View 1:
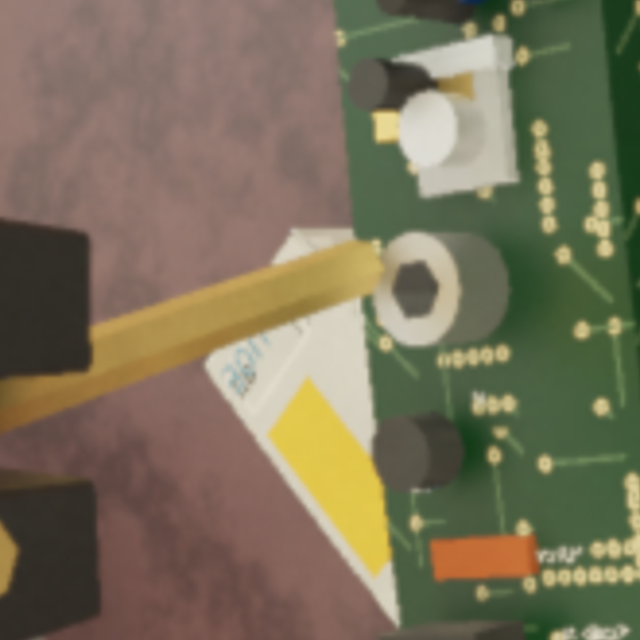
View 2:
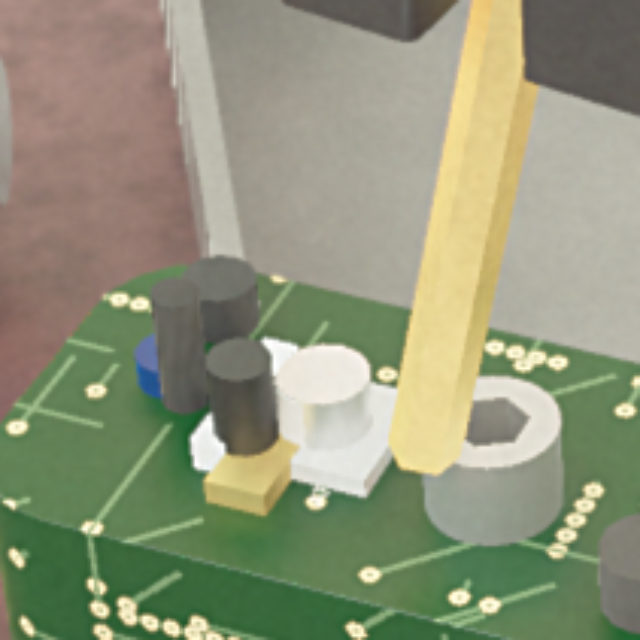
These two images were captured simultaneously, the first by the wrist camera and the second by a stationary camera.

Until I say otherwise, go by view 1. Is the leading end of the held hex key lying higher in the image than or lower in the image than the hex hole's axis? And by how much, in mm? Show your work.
Tip at x=363, y=265, hex hole at x=415, y=289
Gap along the axis ≈ 0.5 mm
Pushed straight in, it lands at x=367, y=265
Its miss has a component of 25.5 px toward the top of the picture
Scale that way ≈ 12.67 px/mm
Offset = 25.5 / 12.67 = 2.0 mm
=> 2.0 mm higher
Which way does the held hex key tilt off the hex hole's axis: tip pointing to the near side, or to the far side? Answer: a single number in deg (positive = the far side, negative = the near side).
2
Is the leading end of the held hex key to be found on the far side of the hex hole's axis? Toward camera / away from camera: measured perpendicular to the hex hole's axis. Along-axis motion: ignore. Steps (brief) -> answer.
View 1: tip at x=363, y=265, hex hole at x=415, y=289
View 2: tip at x=423, y=452, hex hole at x=490, y=421
Let g be the gap along the axis, d the offset away from view 1's camera, and s the offset downward in view 1
s ≈ -2.0 mm
In view 1 it looks 4.1 mm out along the axis: 0.64 g + 0.77 d + 0.01 s = 4.1
In view 2 it looks -1.7 mm out along the axis: 0.76 g - 0.56 d - 0.33 s = -1.7
Solving: g = 0.5 mm, d = 4.9 mm
=> Yes
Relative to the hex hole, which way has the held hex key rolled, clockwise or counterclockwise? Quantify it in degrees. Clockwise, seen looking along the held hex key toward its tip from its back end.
14° clockwise
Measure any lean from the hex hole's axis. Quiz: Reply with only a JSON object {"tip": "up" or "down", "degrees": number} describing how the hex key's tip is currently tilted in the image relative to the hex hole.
{"tip": "up", "degrees": 12}
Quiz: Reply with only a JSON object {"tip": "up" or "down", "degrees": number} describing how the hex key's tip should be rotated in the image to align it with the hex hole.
{"tip": "down", "degrees": 12}
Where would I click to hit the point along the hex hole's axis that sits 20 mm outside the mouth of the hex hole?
x=237, y=296
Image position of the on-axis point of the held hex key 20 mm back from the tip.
x=195, y=325
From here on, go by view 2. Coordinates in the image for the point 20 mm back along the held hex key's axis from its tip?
x=471, y=215
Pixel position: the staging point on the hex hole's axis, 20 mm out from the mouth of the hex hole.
x=477, y=168
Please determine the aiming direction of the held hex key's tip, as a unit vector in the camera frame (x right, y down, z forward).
[-0.23, 0.73, 0.64]
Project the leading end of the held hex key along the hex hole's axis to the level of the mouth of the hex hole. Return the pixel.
x=423, y=458
